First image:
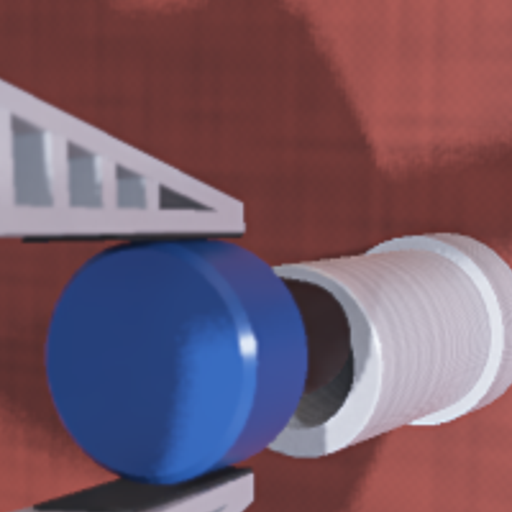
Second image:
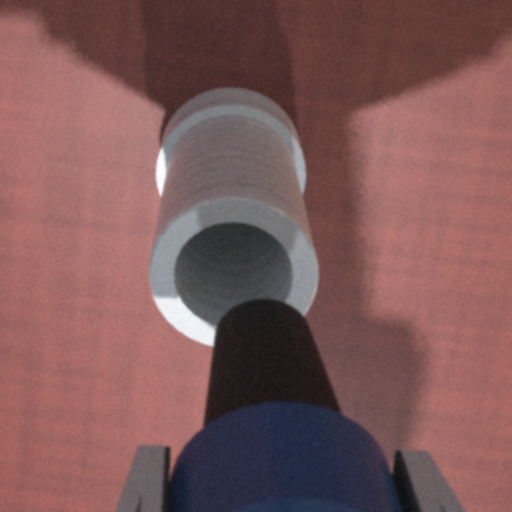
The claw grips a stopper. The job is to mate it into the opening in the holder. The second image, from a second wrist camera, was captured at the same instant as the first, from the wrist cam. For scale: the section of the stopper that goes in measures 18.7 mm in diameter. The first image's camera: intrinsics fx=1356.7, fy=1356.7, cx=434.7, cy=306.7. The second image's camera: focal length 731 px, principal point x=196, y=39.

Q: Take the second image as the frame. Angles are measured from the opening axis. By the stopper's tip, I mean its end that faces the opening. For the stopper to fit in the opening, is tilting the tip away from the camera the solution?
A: Yes

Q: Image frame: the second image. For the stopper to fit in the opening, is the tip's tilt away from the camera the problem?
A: No

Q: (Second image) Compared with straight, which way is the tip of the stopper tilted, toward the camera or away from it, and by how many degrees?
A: Toward the camera, 5.2°

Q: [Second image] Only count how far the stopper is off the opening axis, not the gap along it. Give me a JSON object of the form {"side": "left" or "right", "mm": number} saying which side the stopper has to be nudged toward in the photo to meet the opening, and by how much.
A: {"side": "left", "mm": 4.0}

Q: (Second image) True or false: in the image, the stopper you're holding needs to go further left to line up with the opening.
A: True

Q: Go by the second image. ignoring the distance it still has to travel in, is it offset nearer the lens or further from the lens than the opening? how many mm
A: further from the lens, 6.1 mm

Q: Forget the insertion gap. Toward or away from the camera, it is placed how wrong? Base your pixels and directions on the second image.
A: Too far away from the camera

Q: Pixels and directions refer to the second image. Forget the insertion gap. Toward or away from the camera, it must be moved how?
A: Toward the camera

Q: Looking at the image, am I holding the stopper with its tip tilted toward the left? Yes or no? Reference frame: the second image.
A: Yes

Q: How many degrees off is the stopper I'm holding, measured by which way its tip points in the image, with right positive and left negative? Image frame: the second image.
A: -1.7°

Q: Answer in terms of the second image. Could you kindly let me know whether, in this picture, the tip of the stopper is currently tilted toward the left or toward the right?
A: The tip is tilted toward the left.
